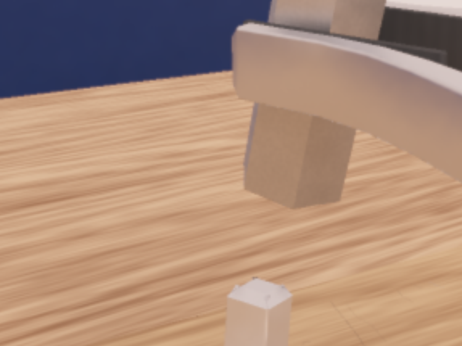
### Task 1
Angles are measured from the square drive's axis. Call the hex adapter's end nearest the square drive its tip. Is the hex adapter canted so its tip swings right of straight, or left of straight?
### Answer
Left

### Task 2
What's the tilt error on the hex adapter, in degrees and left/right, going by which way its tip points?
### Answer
6° left

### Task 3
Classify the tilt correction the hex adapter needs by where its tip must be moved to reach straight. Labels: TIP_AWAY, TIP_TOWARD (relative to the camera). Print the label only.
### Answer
TIP_TOWARD

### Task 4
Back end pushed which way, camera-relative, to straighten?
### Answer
Away from the camera.

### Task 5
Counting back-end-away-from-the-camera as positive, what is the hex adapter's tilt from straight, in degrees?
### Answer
-11 degrees

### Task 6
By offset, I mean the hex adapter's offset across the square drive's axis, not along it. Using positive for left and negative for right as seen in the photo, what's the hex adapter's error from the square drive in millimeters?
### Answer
-4.0 mm

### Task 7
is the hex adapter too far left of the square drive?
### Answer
no

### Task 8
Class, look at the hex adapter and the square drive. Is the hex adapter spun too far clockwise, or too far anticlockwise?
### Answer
clockwise

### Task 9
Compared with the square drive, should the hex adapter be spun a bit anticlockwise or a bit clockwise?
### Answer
anticlockwise

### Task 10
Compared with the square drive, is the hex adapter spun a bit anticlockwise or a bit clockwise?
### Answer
clockwise

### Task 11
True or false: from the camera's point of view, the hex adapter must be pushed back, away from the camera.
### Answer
True

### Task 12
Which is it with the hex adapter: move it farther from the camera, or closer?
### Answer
Move it farther from the camera, 5.0 mm.

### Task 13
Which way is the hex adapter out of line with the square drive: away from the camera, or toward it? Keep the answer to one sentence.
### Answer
It is out of line toward the camera.
